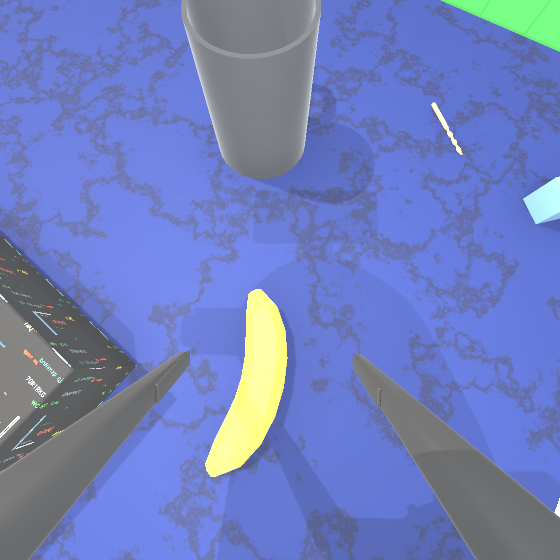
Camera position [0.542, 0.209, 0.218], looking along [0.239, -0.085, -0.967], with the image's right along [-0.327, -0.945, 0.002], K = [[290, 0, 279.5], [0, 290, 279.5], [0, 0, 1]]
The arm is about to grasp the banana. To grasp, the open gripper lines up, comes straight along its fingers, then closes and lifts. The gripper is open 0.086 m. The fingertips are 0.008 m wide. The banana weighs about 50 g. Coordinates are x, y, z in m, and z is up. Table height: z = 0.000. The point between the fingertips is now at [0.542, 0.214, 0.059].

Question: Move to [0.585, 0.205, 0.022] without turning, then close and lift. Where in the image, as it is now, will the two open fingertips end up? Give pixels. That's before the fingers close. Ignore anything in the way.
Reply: [202, 291] and [326, 293]

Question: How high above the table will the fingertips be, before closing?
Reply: 0.022 m

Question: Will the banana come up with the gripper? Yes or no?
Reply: No
